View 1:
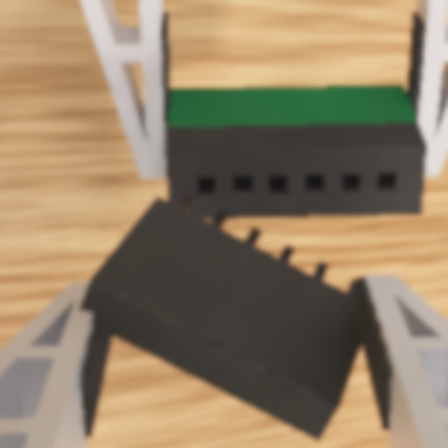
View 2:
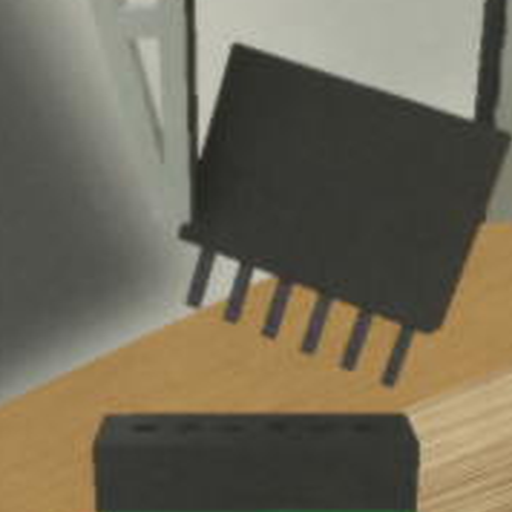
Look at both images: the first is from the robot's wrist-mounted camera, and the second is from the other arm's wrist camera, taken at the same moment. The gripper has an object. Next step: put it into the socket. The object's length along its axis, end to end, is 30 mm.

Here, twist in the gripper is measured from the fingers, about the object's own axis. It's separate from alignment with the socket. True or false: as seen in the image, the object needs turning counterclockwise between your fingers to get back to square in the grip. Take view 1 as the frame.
True

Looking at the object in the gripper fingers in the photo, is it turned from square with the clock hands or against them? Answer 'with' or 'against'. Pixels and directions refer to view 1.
with

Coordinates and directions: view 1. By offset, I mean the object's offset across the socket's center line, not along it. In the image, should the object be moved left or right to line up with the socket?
Right

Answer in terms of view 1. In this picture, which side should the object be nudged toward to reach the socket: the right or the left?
It should be nudged toward the right.

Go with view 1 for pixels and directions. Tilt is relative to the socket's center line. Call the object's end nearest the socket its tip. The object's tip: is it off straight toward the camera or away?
Away, by 2°.

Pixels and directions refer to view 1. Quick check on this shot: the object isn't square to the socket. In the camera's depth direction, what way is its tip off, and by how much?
Away from the camera, 2°

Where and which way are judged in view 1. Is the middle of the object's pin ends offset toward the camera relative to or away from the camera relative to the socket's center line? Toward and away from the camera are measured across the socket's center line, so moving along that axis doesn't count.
Away

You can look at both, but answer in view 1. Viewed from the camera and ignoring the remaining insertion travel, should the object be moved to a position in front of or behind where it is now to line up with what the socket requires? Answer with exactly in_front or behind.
in_front

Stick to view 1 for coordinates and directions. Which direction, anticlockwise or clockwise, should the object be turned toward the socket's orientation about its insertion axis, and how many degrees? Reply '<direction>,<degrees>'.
anticlockwise,23

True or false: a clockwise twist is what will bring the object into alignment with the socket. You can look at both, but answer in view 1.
False

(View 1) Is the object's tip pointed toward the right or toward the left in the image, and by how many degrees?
Toward the right, 17°
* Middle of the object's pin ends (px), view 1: [272, 241]
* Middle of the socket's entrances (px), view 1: [296, 184]
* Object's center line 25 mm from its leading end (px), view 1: [217, 340]
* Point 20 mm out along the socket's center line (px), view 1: [306, 254]
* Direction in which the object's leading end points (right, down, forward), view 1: [0.27, -0.47, 0.84]
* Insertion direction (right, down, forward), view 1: [-0.03, -0.49, 0.87]
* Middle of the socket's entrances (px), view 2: [255, 426]
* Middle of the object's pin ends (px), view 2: [287, 344]
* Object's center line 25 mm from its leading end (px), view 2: [358, 129]
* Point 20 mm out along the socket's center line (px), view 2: [255, 250]
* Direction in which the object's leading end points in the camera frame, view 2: [-0.30, 0.89, 0.34]
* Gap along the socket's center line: 8.5 mm
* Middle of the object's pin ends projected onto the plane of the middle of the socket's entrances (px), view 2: [286, 414]
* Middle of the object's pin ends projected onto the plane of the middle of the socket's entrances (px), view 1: [270, 212]

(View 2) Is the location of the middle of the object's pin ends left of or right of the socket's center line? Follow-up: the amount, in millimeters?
Right, 3.6 mm

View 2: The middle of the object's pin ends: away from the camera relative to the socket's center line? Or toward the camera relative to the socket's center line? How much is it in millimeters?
Away, 4.5 mm
